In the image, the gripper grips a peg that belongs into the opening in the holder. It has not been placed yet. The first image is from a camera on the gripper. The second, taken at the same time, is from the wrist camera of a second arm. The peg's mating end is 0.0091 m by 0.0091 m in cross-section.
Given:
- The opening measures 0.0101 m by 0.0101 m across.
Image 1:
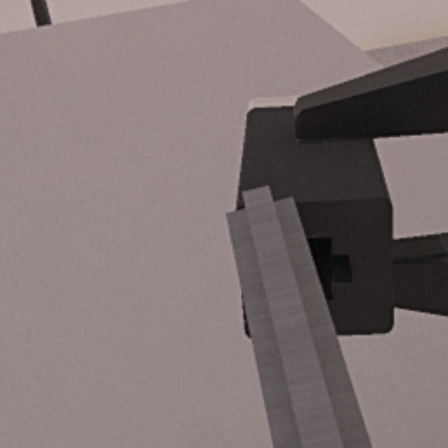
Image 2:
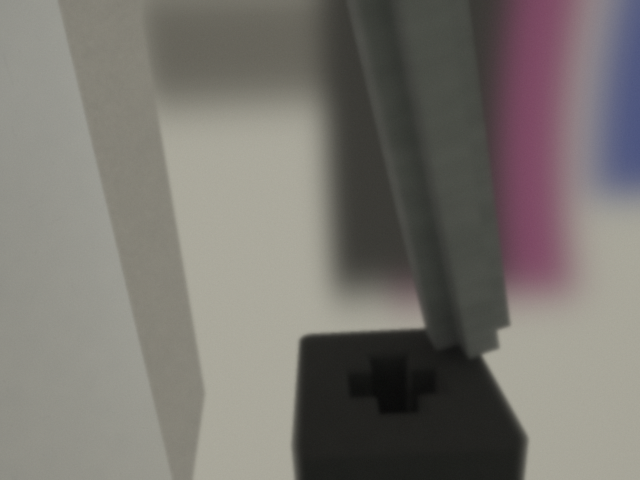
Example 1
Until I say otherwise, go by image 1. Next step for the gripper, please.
Tilt the peg's rear end 10° to the left and 13° nearer to the camera, pivoting on its tip. Roll it 8° clockwise, as seen from its rear end. Shift the peg 7.4 mm to the right and 9.6 mm further from the camera. Then slide it straight in.
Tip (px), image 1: [261, 213]
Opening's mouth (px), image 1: [316, 271]
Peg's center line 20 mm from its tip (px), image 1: [288, 318]
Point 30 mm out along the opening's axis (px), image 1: [326, 408]
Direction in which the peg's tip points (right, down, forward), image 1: [-0.16, -0.56, 0.81]
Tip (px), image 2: [467, 331]
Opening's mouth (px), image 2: [394, 380]
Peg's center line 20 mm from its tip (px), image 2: [440, 185]
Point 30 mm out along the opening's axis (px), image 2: [391, 94]
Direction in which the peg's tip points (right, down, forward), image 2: [0.28, 0.84, 0.46]
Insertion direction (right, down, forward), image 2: [0.06, 0.94, 0.33]
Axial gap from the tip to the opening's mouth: 1.3 mm
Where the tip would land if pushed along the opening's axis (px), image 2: [467, 341]
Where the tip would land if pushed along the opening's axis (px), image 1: [261, 209]
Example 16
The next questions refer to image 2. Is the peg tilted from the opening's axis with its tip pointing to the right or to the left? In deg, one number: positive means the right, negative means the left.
10
